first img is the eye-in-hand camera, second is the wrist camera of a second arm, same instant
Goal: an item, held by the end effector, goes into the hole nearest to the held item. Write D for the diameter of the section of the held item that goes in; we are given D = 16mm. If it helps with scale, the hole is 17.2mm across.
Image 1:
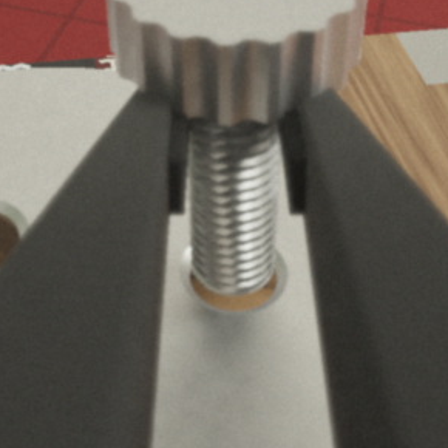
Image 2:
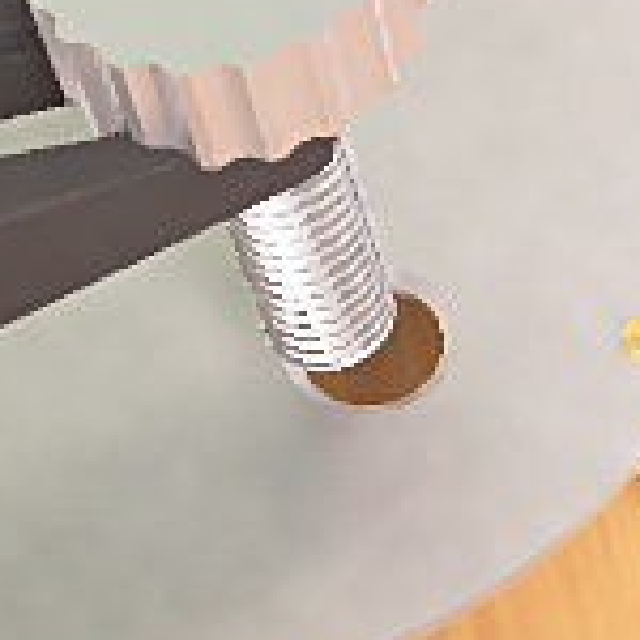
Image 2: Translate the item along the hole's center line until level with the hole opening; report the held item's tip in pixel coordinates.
[335, 350]
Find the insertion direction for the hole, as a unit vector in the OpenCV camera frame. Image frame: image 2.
[-0.01, 0.62, 0.79]
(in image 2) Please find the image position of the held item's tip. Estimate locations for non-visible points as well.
[329, 318]
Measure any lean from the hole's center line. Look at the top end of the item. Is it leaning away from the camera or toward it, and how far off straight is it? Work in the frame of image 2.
Away from the camera, 1.9 degrees
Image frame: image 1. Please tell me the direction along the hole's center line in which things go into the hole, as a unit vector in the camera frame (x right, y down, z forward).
[-0.05, 0.81, 0.58]
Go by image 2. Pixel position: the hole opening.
[370, 338]
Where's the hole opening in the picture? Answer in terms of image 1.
[233, 271]
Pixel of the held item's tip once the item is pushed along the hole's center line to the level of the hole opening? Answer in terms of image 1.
[230, 288]
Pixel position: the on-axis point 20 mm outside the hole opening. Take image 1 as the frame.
[240, 195]
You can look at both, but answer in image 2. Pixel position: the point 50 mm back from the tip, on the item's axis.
[246, 37]
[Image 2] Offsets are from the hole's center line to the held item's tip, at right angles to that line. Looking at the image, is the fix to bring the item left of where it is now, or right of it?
The fix is to bring it right.
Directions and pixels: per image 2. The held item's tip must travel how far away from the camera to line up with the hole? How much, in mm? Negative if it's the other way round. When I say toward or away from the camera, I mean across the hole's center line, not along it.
0.8
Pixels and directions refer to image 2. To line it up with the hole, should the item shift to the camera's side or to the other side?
the other side
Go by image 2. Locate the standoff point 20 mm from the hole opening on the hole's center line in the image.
[354, 239]
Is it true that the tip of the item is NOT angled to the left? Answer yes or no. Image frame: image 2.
yes
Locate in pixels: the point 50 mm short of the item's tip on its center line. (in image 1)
[235, 54]
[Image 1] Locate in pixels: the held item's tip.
[232, 263]
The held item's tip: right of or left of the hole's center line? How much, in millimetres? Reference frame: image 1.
left, 0.3 mm
